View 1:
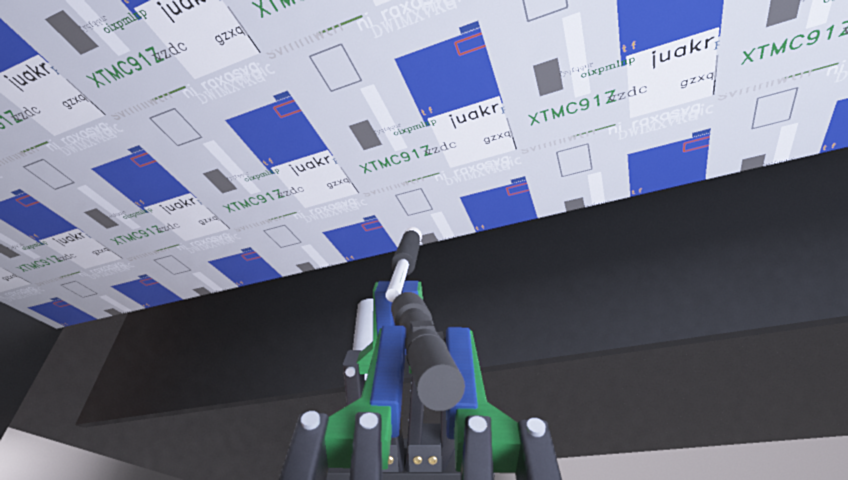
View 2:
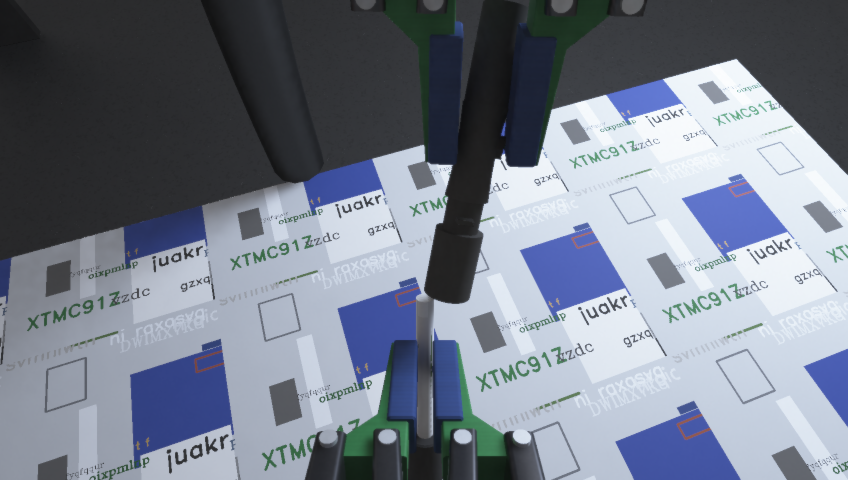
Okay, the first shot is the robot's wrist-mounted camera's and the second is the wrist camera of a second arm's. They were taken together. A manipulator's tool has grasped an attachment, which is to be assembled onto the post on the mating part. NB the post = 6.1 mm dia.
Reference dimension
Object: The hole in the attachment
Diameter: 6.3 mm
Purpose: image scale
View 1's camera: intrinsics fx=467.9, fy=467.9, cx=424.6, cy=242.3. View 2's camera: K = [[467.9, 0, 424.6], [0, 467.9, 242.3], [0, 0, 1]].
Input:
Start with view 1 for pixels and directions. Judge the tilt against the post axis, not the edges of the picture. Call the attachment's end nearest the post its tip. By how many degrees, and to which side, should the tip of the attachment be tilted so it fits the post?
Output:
8° to the right
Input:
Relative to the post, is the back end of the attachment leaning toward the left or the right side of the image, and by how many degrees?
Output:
Toward the right side, 8 degrees
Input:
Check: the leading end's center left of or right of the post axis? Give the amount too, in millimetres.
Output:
Right, 8 mm
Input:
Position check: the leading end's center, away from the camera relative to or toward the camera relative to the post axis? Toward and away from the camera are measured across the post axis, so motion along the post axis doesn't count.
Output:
Away
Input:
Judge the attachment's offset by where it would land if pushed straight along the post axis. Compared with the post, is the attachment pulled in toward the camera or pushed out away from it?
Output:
Pushed out
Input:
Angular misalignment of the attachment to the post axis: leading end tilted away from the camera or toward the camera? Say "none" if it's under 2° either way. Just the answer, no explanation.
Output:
Away
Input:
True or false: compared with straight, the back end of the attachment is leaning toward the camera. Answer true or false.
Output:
true
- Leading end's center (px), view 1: (407, 308)
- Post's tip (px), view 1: (392, 295)
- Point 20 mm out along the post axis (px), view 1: (387, 310)
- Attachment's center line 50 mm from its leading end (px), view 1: (423, 345)
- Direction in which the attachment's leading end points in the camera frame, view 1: [-0.14, -0.11, 0.98]
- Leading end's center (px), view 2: (446, 293)
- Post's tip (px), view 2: (425, 297)
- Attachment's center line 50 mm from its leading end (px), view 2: (479, 135)
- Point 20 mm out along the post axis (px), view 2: (425, 241)
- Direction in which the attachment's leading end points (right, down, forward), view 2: [-0.18, 0.94, 0.29]
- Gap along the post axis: 4 mm
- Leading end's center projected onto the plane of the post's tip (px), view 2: (446, 304)
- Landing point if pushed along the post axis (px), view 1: (408, 305)
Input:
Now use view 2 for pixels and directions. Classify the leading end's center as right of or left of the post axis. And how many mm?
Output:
Right, 7 mm
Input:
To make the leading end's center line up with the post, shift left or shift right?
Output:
Left
